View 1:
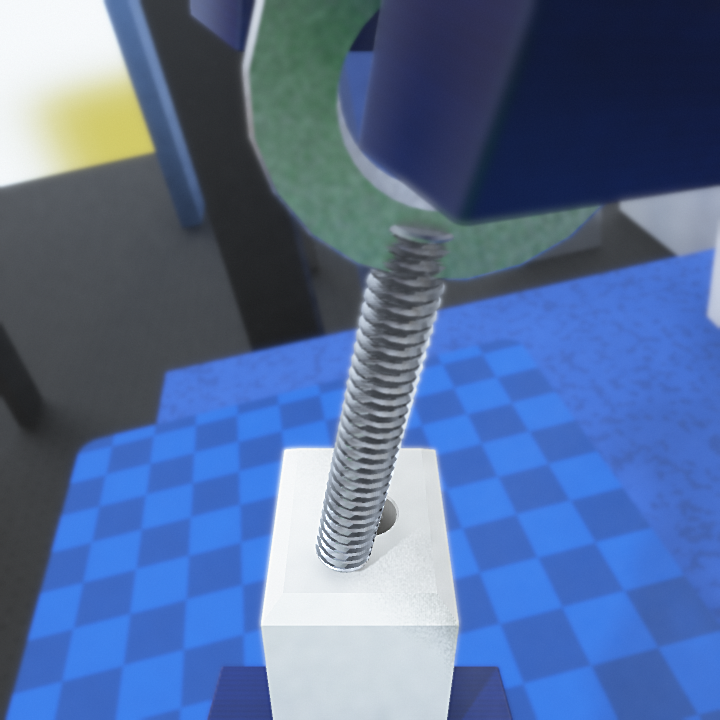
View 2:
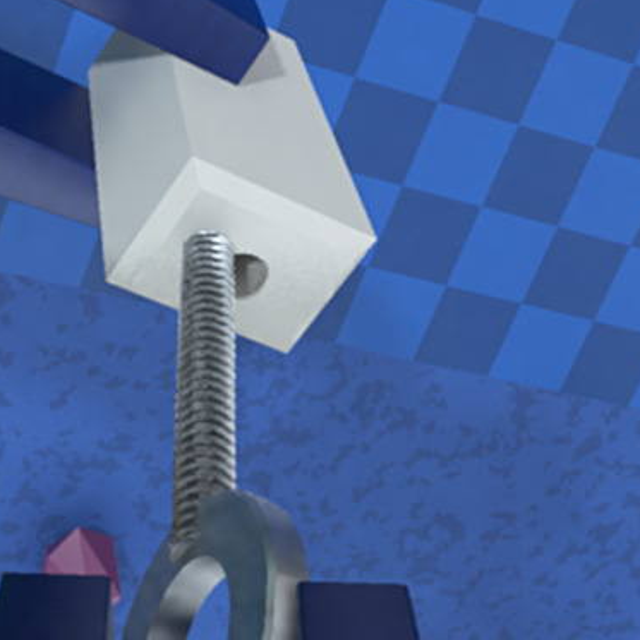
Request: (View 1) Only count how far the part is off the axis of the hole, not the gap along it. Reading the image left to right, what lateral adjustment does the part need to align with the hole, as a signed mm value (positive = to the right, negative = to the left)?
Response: +1.8 mm

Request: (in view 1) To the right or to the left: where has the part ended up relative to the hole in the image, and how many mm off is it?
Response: To the left, 1.8 mm

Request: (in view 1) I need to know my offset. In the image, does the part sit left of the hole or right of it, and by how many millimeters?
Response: Left of it, 1.8 mm

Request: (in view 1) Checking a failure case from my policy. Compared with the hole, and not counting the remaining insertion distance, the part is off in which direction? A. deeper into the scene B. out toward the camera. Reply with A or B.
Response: B

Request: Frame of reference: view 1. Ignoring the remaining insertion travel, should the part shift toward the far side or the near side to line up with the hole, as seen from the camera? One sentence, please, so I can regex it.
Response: It should shift toward the far side.

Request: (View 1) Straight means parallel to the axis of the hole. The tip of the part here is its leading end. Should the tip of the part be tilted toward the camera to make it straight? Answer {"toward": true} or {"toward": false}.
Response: {"toward": true}

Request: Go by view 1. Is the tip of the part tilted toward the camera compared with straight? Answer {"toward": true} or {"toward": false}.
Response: {"toward": false}

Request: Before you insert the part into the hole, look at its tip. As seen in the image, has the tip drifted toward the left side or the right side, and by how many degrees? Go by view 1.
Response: The left side, 9 degrees

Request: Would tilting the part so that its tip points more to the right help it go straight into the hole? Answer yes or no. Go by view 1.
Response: yes
